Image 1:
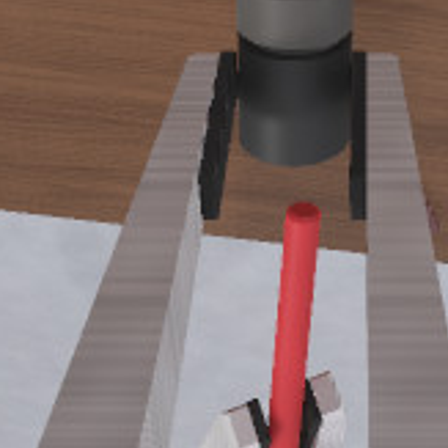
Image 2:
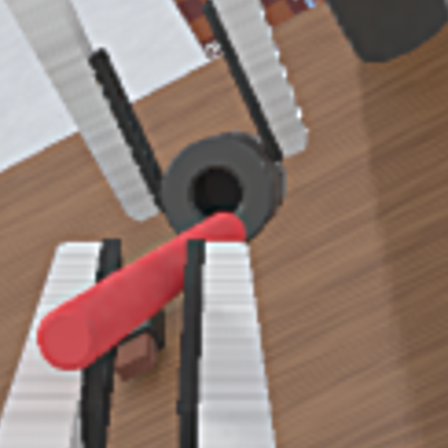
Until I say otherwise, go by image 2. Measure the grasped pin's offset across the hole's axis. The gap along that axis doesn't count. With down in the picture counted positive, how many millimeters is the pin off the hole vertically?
3 mm
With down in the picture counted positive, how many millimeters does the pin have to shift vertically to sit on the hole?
-3 mm
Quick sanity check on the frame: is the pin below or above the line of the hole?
Below
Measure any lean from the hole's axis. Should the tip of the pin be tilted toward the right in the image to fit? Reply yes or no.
no
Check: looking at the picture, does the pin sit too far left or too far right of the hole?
Too far right
